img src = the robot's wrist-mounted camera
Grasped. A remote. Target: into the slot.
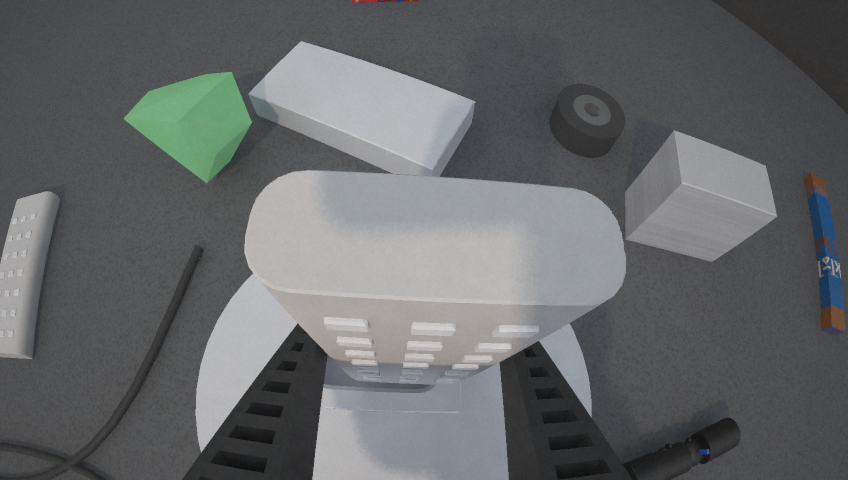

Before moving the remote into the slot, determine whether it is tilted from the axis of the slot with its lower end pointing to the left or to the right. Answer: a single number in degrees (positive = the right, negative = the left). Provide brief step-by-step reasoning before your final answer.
Lower end at (406, 362)
50 mm back along its center line: (415, 333)
If it were straight, that would be at (404, 333)
The difference has a component of 11.6 px to the right
At about 4.69 px/mm, that's 11.6 / 4.69 = 2.5 mm
Its upper end leans asin(2.5 / 50) = 3° that way, so its lower end points to the left
Answer: -3
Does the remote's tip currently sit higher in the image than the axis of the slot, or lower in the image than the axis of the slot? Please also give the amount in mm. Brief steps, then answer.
Lower end at (406, 362), slot at (373, 364)
Gap along the axis ≈ 1.1 mm
Pushed straight in, it lands at (406, 363)
Its miss has a component of 1.4 px toward the top of the picture
Scale that way ≈ 2.95 px/mm
Offset = 1.4 / 2.95 = 0.5 mm
Answer: 0.5 mm higher
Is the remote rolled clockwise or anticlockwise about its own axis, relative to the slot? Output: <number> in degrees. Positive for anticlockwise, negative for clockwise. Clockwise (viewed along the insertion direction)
-1
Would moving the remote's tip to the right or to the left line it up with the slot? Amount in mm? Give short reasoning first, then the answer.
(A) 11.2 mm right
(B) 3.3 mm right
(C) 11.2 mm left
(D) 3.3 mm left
Lower end at (406, 362), slot at (373, 364)
Gap along the axis ≈ 1.1 mm
Pushed straight in, it lands at (406, 363)
Its miss has a component of 33.7 px to the right
Scale that way ≈ 3.01 px/mm
Offset = 33.7 / 3.01 = 11.2 mm
Answer: C
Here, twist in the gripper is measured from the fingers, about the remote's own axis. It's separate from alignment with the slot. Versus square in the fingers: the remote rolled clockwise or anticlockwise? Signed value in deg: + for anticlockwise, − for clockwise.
-1
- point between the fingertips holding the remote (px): (414, 312)
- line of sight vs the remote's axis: 8°
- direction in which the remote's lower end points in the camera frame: [-0.07, 0.41, 0.91]
